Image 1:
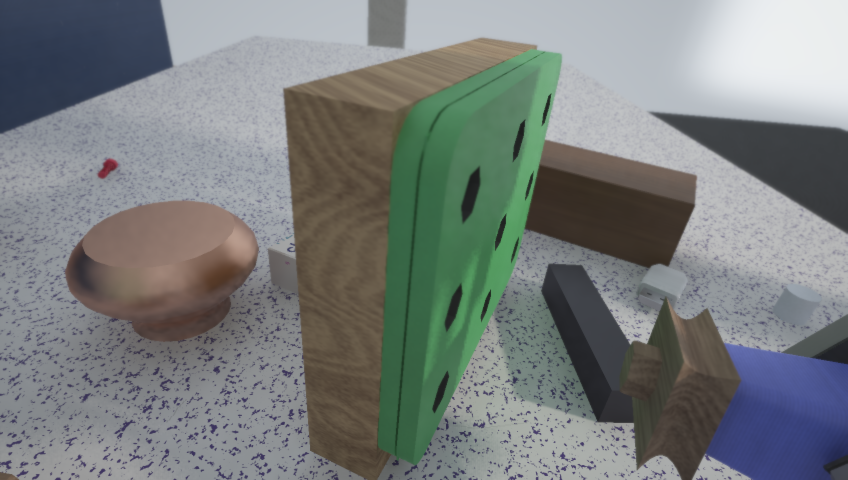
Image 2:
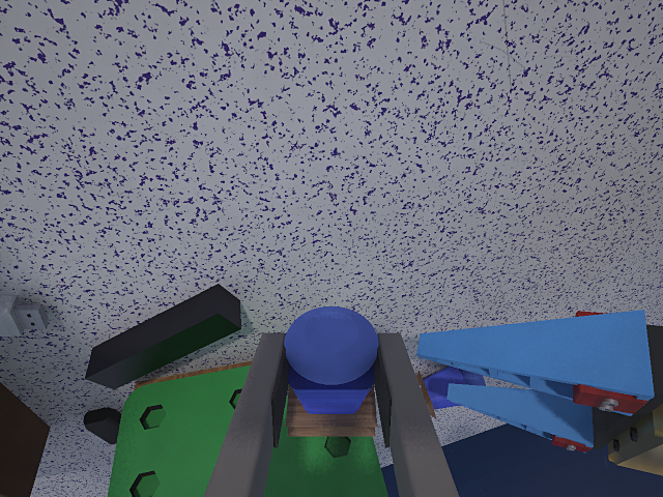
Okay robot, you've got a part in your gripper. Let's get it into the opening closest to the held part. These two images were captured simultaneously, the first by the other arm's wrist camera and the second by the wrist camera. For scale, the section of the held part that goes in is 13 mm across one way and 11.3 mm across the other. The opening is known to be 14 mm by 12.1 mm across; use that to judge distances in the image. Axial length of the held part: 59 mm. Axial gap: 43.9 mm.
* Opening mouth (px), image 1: (453, 307)
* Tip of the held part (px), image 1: (626, 365)
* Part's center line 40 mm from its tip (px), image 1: (822, 432)
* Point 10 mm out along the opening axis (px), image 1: (490, 320)
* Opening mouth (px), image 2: (337, 443)
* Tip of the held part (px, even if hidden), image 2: (331, 406)
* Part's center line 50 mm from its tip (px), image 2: (331, 345)
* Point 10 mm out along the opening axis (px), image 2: (338, 437)
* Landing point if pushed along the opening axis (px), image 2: (331, 440)
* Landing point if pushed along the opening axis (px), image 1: (456, 307)
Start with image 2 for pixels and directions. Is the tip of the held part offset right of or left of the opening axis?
Left
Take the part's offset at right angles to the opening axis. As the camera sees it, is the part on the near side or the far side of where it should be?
the far side
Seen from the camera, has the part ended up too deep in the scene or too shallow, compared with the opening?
Too deep
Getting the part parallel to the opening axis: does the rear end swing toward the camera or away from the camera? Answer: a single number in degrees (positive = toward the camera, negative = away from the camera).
0.0
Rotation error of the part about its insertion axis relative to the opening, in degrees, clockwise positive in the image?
+11.6
